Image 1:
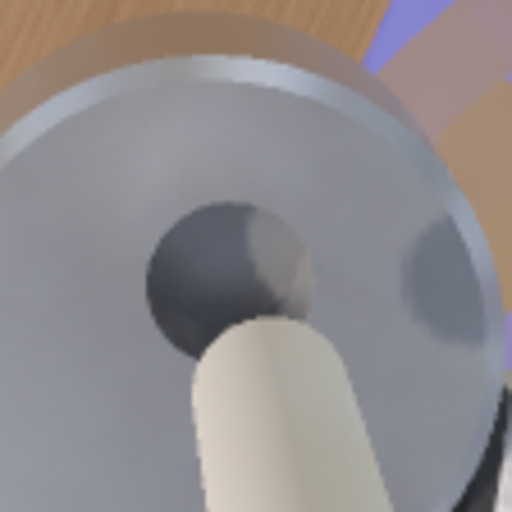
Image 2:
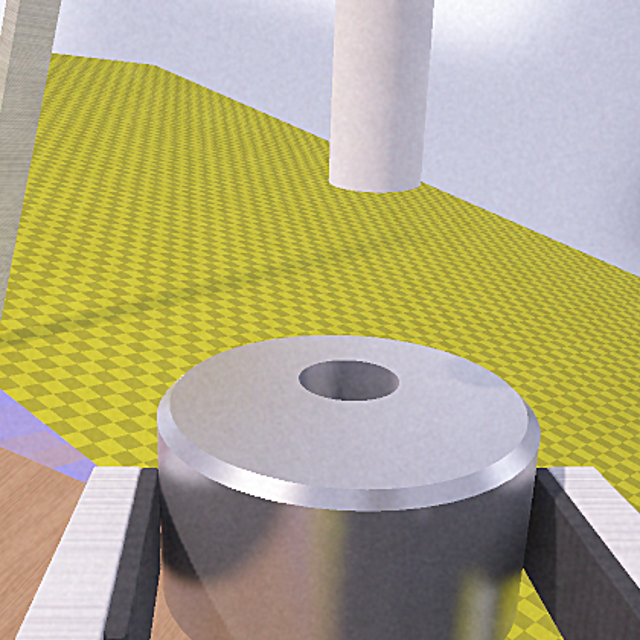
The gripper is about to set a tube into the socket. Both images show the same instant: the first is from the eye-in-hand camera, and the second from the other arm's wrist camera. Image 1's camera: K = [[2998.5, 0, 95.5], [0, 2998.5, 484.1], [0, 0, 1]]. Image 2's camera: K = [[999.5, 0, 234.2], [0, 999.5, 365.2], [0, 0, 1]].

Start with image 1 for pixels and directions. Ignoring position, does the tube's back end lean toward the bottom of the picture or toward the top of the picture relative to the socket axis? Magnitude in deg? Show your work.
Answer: Leading end at (270, 393)
20 mm back along its center line: (288, 472)
If it were straight, that would be at (288, 472)
The difference has a component of 0.0 px toward the bottom of the picture
At about 14.44 px/mm, that's 0.0 / 14.44 = 0.0 mm
Its back end leans asin(0.0 / 20) = 0° that way
So: 0 deg
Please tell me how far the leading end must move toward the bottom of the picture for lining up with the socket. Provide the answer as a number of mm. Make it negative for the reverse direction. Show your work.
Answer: Leading end at (270, 393), socket at (230, 285)
Gap along the axis ≈ 27.7 mm
Pushed straight in, it lands at (249, 304)
Its miss has a component of 19.7 px toward the bottom of the picture
Scale that way ≈ 11.97 px/mm
Offset = 19.7 / 11.97 = 1.6 mm
So: -1.6
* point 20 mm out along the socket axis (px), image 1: (243, 345)
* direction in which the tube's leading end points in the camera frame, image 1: [-0.01, -0.29, 0.96]
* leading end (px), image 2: (374, 181)
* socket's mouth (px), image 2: (348, 379)
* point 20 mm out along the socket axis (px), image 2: (355, 238)
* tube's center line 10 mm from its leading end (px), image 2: (379, 99)
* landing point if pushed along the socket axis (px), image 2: (363, 383)
